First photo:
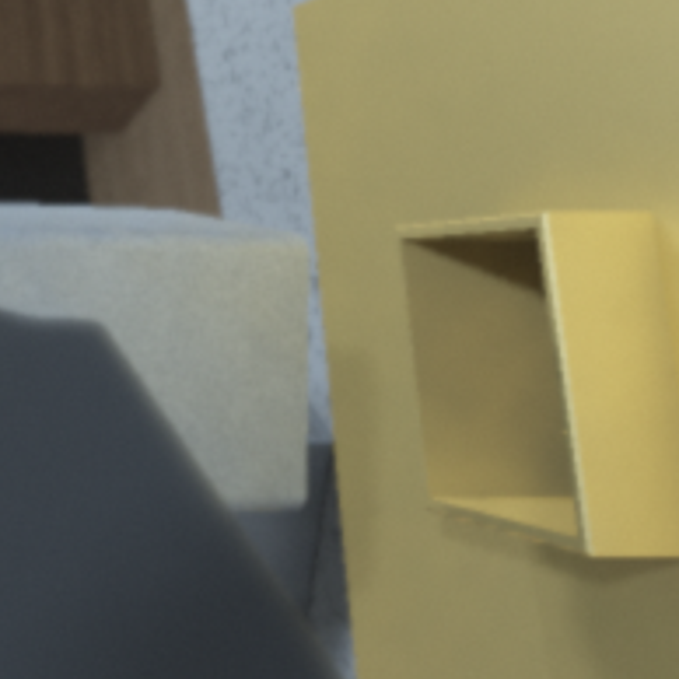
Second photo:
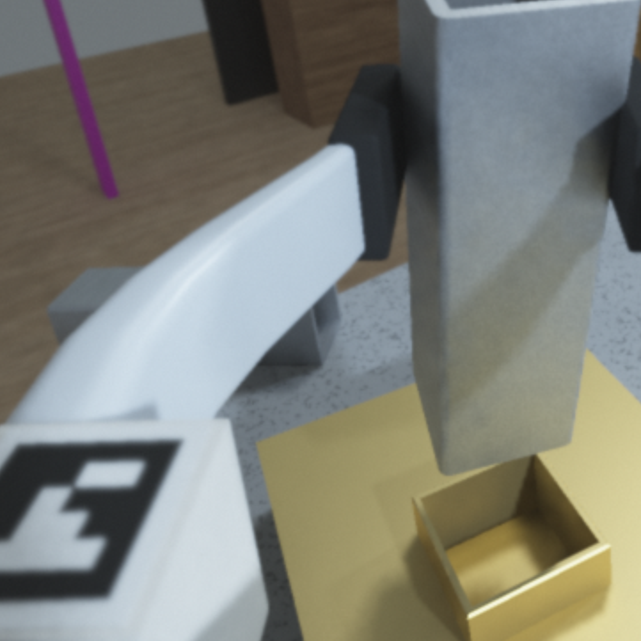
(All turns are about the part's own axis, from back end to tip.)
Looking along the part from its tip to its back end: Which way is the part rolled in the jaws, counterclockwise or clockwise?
Clockwise
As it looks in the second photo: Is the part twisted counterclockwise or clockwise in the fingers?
Counterclockwise
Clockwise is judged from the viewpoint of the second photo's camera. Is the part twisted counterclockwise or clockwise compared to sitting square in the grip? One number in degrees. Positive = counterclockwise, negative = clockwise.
15.7
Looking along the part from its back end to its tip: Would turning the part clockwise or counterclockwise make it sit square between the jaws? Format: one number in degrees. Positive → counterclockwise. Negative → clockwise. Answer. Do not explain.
-15.7
